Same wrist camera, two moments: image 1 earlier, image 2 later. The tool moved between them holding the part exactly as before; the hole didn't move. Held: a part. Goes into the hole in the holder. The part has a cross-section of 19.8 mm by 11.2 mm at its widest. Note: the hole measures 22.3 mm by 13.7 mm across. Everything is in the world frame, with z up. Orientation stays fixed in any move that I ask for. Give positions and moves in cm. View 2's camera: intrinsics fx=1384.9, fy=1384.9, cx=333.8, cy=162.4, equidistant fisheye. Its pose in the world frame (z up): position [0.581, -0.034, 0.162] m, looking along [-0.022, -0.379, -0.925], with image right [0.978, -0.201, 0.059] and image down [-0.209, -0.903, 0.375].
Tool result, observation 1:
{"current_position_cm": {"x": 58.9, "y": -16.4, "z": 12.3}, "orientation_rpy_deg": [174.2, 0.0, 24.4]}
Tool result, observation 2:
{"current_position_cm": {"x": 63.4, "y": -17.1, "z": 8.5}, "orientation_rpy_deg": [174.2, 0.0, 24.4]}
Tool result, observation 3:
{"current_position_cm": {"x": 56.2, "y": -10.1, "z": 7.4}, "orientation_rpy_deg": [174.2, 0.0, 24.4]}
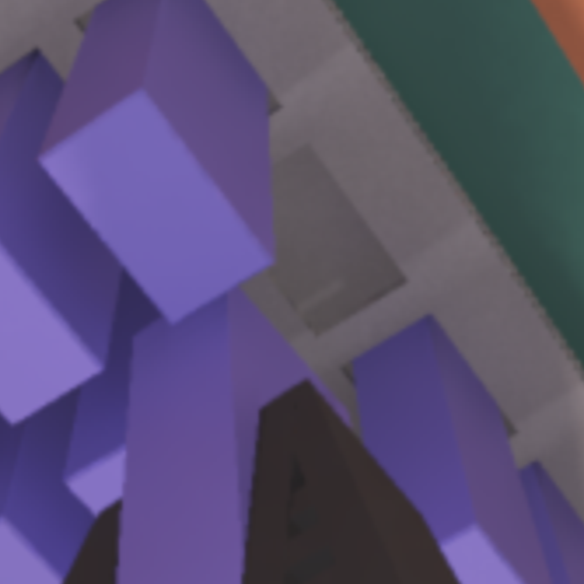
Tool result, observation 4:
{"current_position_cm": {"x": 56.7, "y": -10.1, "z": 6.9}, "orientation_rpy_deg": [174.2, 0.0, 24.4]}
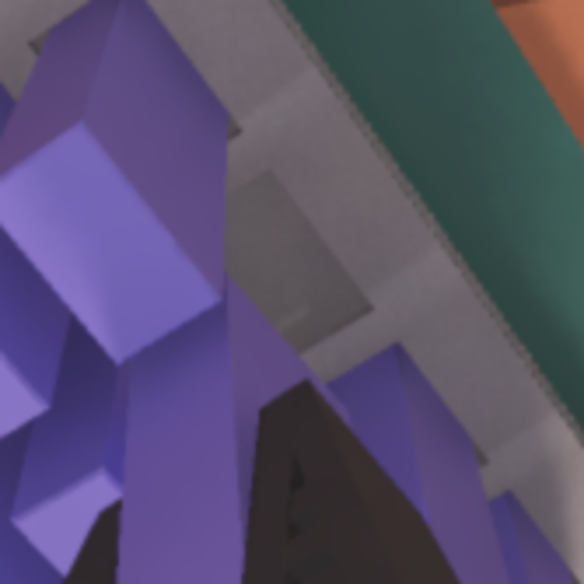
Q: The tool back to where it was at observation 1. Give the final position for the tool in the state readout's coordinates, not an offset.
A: {"x": 58.9, "y": -16.4, "z": 12.3}
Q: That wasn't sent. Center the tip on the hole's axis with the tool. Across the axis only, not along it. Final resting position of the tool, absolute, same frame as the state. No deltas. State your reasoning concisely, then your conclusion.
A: Now at {"x": 56.7, "y": -10.1, "z": 6.9}
Move by {"x": 0.3, "y": -0.4, "z": 0.0}
x: 56.7 + 0.3 = 57.0
y: -10.1 - 0.4 = -10.5
z: 6.9 + 0.0 = 6.9
=> {"x": 57.0, "y": -10.5, "z": 6.9}
